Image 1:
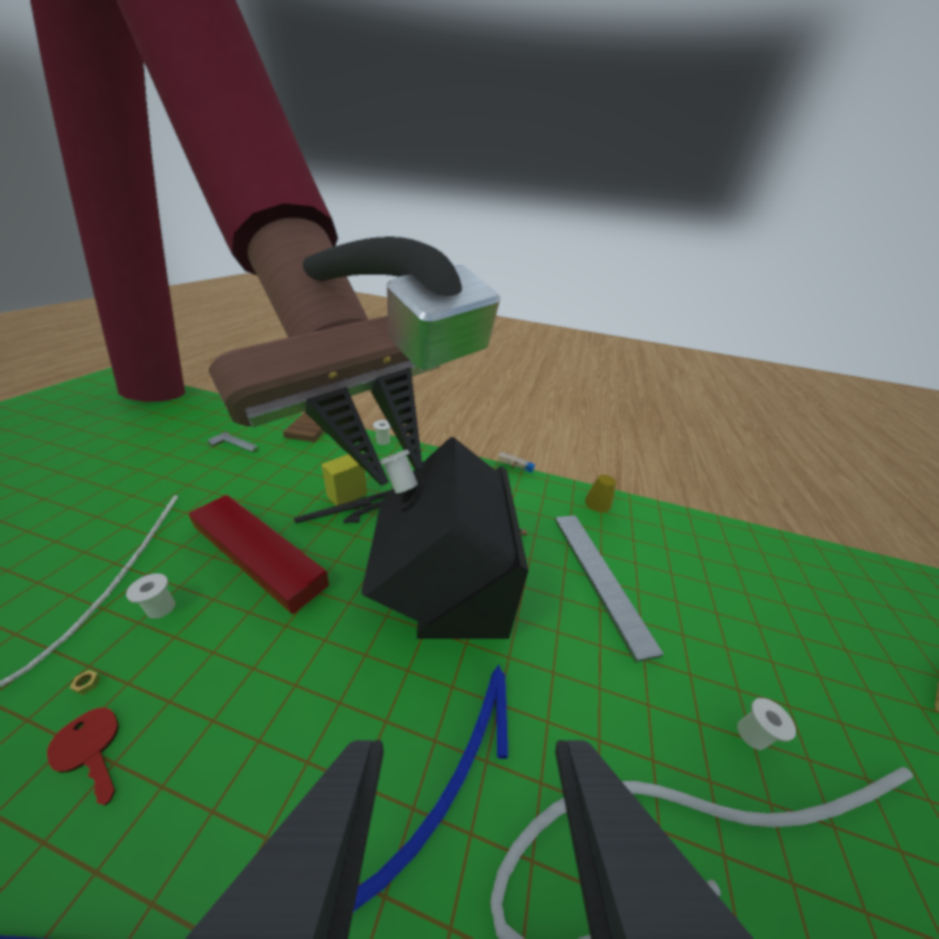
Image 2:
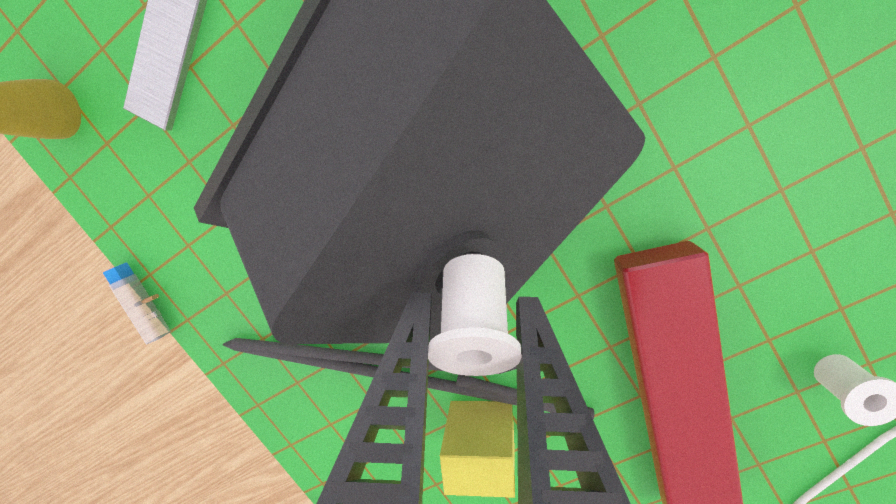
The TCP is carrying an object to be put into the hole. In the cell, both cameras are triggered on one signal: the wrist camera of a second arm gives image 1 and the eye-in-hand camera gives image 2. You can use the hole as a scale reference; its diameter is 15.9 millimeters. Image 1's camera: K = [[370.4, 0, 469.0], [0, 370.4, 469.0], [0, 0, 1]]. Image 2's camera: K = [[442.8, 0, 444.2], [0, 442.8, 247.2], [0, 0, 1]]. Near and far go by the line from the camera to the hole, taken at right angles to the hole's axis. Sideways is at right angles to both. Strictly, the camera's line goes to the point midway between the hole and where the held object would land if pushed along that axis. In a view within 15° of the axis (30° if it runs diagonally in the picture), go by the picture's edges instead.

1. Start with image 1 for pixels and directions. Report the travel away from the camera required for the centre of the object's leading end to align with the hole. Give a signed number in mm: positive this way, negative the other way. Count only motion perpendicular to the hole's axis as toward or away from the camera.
+8.2

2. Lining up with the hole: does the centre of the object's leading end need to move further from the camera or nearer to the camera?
Further

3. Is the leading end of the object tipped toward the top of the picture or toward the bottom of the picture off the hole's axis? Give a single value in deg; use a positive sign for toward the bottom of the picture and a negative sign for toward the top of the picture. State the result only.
+33

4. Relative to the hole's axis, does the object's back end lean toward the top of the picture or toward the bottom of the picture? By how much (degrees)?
Up, 33°

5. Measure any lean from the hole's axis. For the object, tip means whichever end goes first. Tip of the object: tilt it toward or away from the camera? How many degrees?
Away, 9°

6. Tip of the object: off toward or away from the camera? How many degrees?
Toward, 9°
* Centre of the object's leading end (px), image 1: [406, 488]
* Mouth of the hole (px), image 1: [409, 493]
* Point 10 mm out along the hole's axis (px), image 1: [397, 485]
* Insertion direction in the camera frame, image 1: [0.71, 0.55, 0.44]
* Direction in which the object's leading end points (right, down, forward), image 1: [0.35, 0.92, 0.18]
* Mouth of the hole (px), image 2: [460, 273]
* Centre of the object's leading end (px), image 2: [473, 272]
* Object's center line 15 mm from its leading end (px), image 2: [474, 326]
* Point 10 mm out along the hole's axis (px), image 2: [481, 299]
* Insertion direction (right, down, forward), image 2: [-0.53, -0.65, 0.55]
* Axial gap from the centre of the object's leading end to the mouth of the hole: 6.6 mm
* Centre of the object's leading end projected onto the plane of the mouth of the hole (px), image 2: [459, 254]
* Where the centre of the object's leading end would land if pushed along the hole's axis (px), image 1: [414, 493]

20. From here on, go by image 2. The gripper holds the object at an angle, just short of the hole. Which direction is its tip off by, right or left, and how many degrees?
Right, 32 degrees
